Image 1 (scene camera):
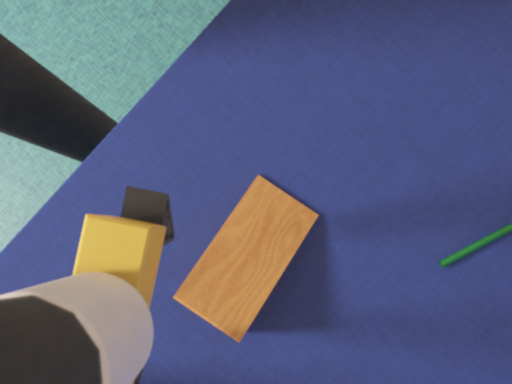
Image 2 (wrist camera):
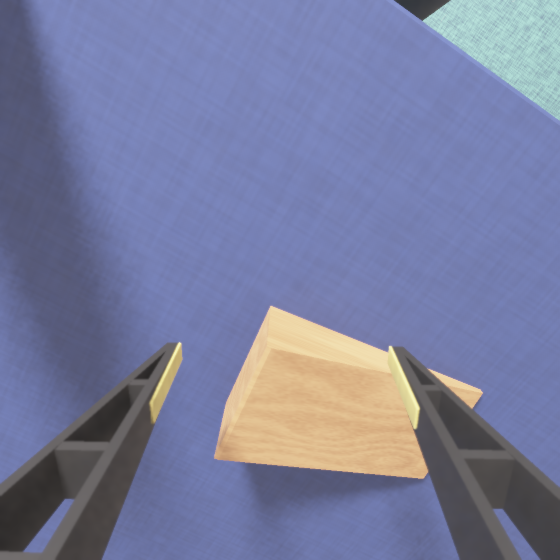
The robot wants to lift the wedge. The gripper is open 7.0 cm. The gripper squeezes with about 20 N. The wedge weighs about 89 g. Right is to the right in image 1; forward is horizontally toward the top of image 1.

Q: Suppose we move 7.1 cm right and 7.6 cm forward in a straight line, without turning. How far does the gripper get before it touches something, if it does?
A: All the way
